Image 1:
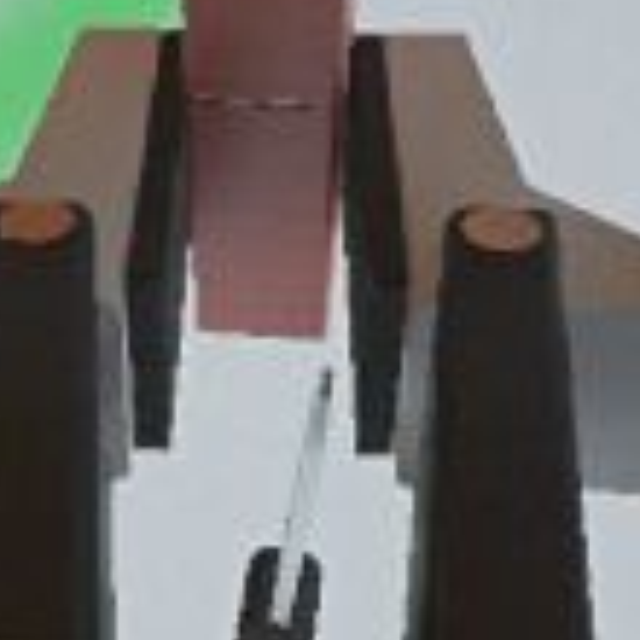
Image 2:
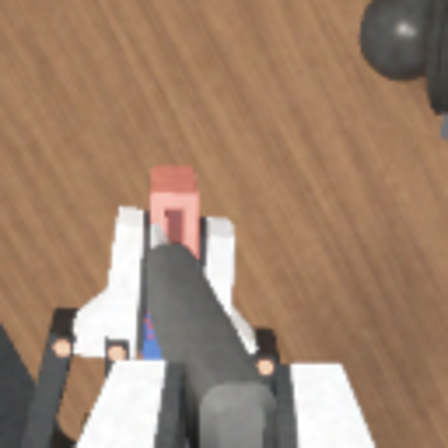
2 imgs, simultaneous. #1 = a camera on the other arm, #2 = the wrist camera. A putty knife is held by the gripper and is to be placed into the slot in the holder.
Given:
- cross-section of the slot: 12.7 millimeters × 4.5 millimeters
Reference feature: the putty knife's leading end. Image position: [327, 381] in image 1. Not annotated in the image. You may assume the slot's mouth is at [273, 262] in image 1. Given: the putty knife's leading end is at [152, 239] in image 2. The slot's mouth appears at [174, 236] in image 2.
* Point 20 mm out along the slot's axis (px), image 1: [271, 415]
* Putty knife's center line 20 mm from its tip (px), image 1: [301, 503]
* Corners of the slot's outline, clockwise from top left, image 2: [165, 208], [183, 208], [184, 263], [166, 262]
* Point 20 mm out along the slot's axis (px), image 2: [175, 257]
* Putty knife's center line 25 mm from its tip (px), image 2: [163, 267]
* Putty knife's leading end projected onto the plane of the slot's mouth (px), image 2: [153, 222]
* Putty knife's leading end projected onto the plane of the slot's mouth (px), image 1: [335, 244]
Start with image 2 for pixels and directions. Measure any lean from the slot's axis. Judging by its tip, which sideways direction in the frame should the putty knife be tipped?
Right
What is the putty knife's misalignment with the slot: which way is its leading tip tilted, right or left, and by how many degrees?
Left, 6 degrees
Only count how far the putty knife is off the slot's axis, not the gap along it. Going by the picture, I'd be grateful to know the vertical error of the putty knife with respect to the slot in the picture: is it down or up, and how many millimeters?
Up, 3 mm
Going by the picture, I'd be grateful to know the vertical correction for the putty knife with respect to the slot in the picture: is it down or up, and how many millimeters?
Down, 3 mm
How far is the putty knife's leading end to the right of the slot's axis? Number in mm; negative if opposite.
-5
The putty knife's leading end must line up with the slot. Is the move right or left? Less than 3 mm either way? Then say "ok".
Right
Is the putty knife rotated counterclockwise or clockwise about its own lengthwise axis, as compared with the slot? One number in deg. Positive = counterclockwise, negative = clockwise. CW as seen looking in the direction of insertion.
0
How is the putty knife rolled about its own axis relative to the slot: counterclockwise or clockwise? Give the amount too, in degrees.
0 deg
